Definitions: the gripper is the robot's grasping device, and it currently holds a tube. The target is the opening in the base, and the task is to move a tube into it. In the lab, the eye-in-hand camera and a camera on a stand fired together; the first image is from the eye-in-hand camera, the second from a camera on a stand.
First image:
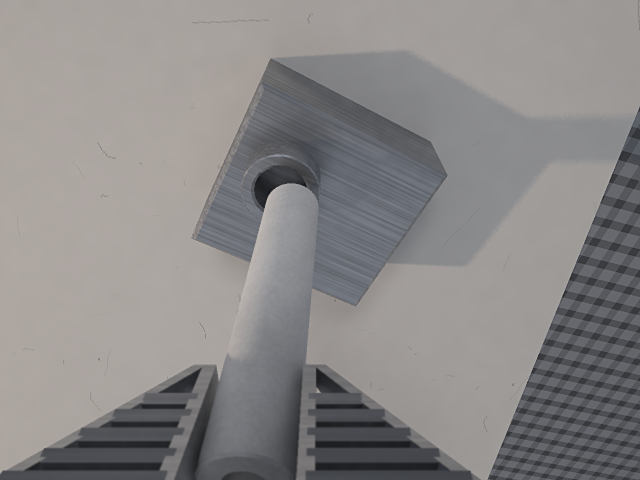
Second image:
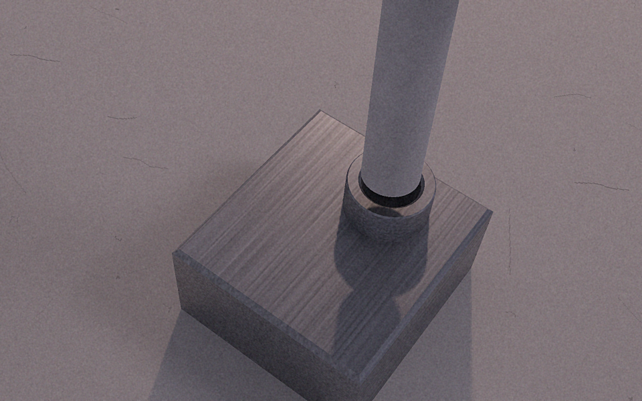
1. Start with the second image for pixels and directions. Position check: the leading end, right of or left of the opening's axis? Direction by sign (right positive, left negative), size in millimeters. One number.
-0.5
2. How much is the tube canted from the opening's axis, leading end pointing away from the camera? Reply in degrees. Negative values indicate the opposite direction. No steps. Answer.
-2
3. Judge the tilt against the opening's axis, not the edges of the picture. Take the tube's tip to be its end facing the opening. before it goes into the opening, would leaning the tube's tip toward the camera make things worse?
yes
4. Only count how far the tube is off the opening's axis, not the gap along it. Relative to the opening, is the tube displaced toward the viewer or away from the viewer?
Toward the viewer
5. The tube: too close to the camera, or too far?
Too close
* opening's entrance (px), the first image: [280, 192]
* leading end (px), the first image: [292, 207]
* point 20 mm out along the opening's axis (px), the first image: [275, 227]
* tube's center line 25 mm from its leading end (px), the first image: [283, 259]
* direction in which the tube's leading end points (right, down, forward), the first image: [0.04, -0.54, 0.84]
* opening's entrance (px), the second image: [391, 181]
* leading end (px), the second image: [390, 173]
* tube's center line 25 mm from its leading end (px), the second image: [403, 98]
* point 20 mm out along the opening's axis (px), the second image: [402, 128]
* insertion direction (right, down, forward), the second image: [-0.06, 0.58, 0.81]
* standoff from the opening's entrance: 7.5 mm
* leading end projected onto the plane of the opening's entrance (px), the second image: [386, 192]
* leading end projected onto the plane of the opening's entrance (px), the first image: [293, 194]
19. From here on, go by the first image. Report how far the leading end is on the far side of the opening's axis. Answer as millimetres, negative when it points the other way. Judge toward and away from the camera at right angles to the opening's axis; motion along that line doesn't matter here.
0.2
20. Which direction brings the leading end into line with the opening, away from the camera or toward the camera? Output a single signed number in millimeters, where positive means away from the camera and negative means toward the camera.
-0.2
